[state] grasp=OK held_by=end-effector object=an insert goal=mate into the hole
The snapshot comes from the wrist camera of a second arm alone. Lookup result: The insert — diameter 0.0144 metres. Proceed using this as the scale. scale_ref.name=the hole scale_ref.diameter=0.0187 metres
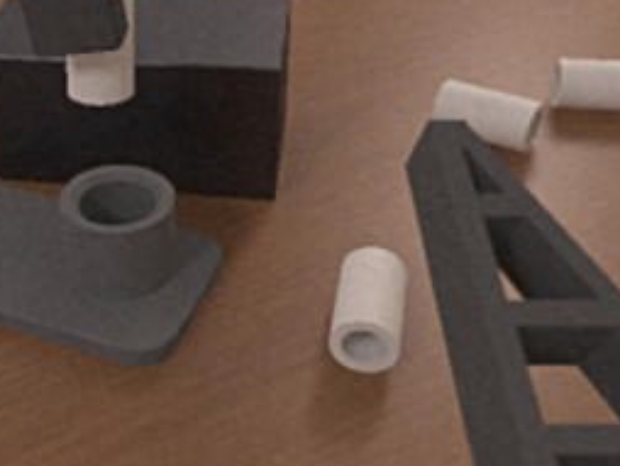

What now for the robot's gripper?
Swing the insert's upper end 3° left and 6° towards the camera, pivoting on its lower end. Shift the insert 2 mm right and 2 mm towards the camera. Then push it straight in.
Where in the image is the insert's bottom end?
(100, 91)
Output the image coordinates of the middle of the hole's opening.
(116, 197)
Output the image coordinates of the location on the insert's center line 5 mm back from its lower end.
(100, 70)
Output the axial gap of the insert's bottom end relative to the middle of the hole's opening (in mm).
28 mm
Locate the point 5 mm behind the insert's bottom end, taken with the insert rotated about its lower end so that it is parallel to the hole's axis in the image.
(99, 71)
